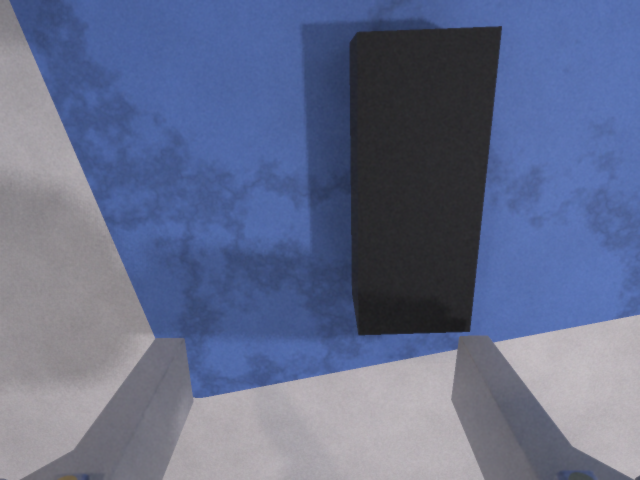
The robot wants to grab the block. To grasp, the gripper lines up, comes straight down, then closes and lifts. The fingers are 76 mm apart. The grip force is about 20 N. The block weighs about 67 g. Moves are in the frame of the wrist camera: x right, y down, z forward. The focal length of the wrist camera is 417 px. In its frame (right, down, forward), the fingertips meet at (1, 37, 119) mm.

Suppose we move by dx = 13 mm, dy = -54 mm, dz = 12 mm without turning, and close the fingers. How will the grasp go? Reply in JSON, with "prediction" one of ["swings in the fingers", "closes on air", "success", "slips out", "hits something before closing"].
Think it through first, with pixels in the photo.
Open fingertips: (241, 188) and (482, 186)
Their height above the table: 5 mm
Way in: clear.
The fingers overlap it by 22 mm from their tips.
Width at the pads: 32 mm
Once gripped, the pads press on it head-on.
Weight: about 67 g
Center of mass: (410, 189), 1 mm horizontally from the middle of where it's gripped
The pads can hold that.
Answer: {"prediction": "success"}

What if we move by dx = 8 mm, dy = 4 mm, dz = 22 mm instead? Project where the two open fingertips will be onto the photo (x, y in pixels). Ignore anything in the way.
(233, 362) and (457, 361)

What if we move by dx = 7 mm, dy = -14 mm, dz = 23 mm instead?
(232, 307) and (454, 306)

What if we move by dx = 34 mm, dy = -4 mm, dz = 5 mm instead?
(307, 352) and (563, 350)

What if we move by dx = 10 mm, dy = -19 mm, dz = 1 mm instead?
(225, 305) and (487, 303)

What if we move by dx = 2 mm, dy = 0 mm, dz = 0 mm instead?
(195, 371) and (461, 369)

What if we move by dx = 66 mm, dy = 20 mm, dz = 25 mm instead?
(403, 407) and (623, 405)
